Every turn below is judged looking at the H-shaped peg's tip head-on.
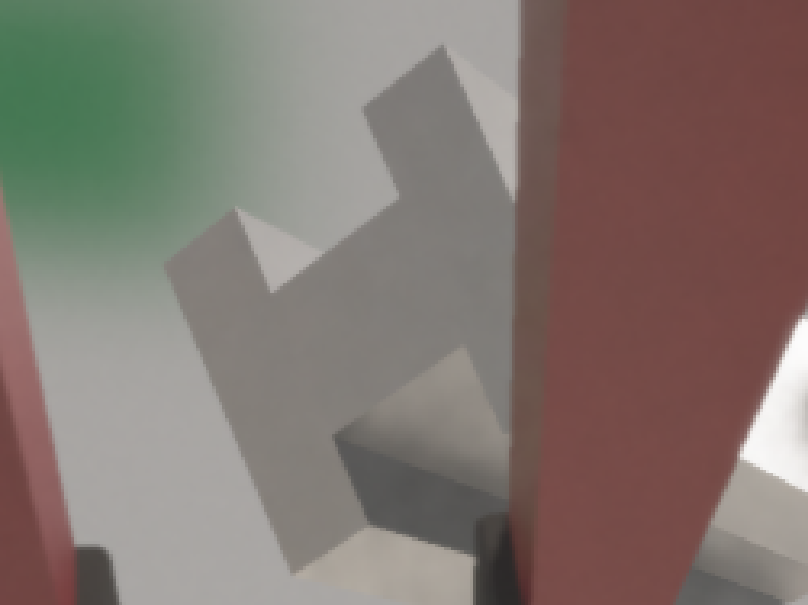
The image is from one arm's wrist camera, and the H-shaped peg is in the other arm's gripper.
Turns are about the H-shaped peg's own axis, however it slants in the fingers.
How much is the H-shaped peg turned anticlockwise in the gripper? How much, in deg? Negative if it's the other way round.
-20.7
